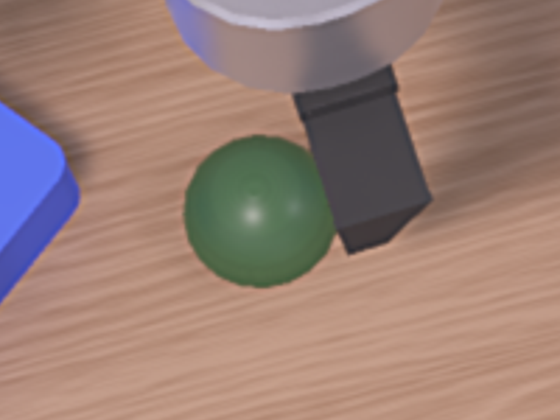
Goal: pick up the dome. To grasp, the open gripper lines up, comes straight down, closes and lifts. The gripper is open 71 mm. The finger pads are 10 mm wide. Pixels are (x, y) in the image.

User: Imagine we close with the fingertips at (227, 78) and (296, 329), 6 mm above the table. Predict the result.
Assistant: It's held firmly, and lifts cleanly.
